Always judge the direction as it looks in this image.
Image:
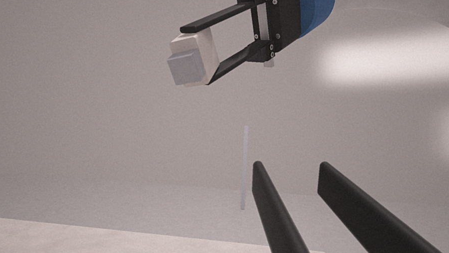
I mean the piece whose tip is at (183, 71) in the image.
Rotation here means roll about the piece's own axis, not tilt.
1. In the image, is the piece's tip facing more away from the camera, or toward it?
toward
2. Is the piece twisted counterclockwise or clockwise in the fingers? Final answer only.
counterclockwise
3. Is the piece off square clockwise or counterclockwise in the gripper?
counterclockwise
